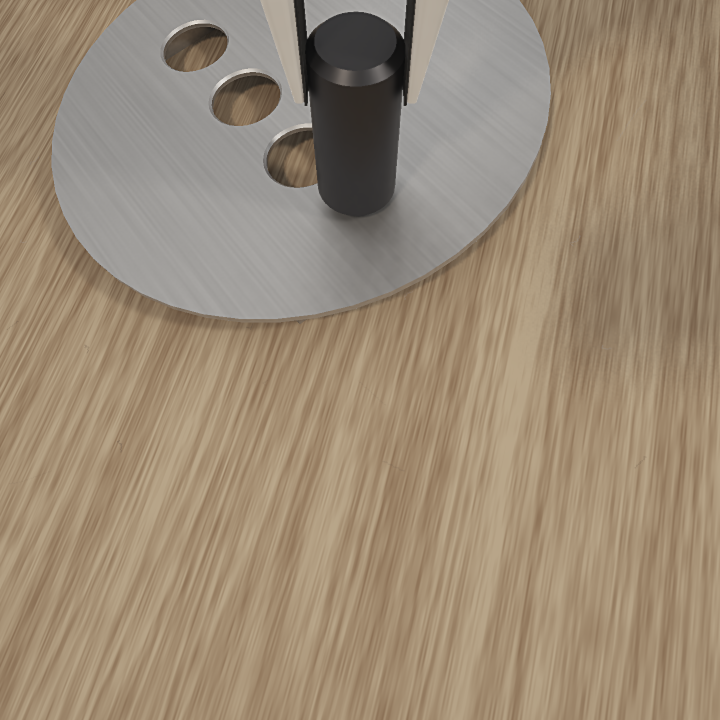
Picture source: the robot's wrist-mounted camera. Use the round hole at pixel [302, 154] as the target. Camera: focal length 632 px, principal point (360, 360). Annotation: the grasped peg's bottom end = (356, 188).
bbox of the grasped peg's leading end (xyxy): [325, 164, 387, 214]
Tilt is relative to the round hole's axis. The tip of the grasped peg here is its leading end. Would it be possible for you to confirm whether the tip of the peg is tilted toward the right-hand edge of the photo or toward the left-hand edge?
It is tilted toward the left-hand edge.
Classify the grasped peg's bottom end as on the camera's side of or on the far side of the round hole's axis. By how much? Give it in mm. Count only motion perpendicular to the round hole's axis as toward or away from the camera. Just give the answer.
camera's side, 17.6 mm
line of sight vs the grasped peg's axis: 38 degrees
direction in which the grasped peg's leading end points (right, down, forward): [0.00, 0.39, 0.92]
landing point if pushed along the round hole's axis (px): (357, 191)
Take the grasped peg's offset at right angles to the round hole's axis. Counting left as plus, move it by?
12.0 mm
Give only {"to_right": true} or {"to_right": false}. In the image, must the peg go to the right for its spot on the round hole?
{"to_right": false}
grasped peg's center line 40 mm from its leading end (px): (355, 67)
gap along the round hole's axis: 1.2 mm
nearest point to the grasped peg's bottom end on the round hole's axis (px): (301, 151)
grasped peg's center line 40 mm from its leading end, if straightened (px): (330, 68)
